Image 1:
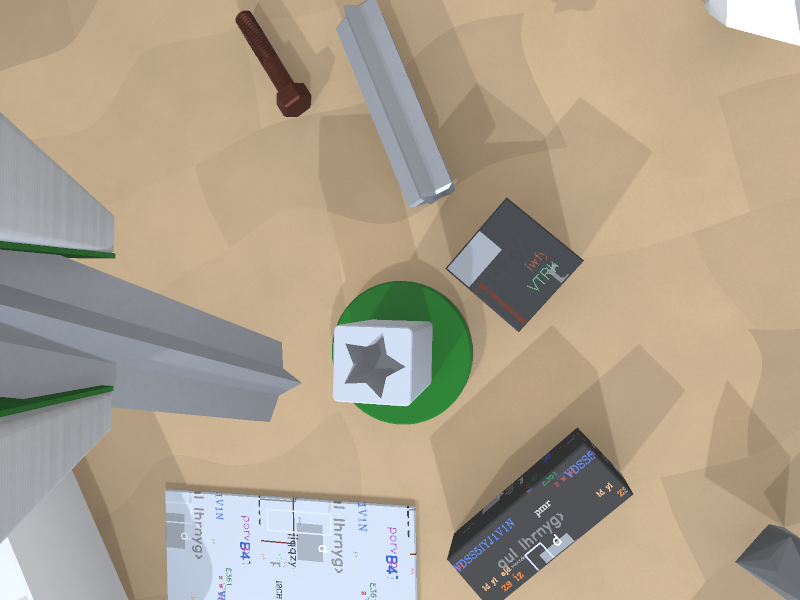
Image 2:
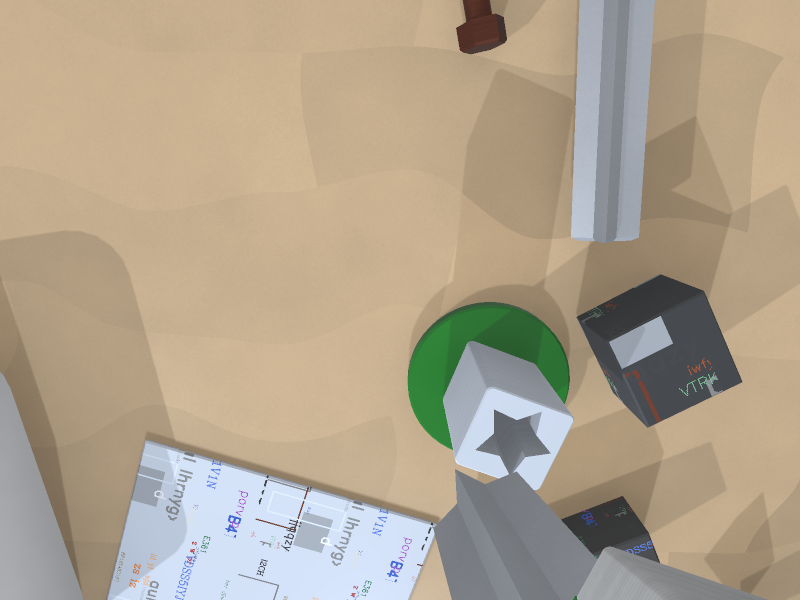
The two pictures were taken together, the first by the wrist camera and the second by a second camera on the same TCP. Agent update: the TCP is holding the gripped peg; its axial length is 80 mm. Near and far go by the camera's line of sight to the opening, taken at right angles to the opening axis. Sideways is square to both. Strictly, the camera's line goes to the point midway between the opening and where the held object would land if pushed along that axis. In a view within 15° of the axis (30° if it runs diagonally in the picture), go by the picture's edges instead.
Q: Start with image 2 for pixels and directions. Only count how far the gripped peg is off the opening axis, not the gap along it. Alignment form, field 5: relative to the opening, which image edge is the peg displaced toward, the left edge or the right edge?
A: Left edge
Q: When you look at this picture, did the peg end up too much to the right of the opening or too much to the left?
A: left
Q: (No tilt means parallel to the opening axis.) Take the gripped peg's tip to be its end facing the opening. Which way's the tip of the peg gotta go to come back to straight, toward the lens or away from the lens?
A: Toward
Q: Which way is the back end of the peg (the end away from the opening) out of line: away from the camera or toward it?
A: Toward it
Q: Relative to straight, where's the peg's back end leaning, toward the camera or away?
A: It's leaning toward the camera.
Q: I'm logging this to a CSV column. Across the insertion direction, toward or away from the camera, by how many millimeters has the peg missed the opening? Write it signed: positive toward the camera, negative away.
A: 10.8
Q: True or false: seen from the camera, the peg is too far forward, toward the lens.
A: True
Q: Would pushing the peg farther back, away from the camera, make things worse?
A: No
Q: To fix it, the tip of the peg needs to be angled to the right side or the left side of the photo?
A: It needs to be angled to the right side.
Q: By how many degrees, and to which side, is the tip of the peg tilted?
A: 7° to the left
